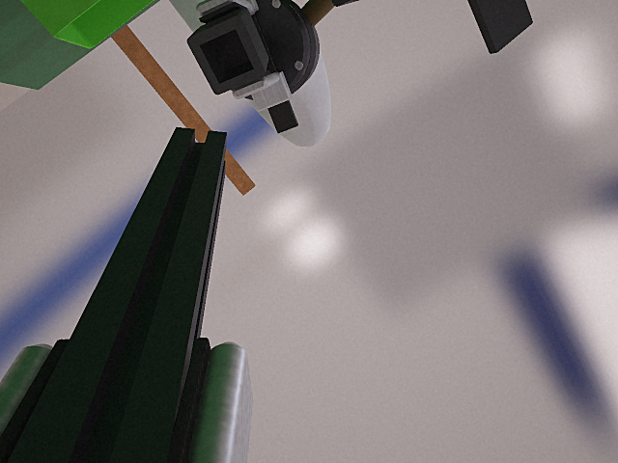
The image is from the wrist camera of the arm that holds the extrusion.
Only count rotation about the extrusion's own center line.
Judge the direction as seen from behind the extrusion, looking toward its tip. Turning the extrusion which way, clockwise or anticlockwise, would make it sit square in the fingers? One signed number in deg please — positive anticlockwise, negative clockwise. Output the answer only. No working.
+8
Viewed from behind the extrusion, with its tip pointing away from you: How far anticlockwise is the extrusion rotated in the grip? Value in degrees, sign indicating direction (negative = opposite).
-8
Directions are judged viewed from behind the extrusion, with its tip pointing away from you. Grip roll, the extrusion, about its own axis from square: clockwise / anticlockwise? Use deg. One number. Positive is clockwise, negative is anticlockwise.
+8
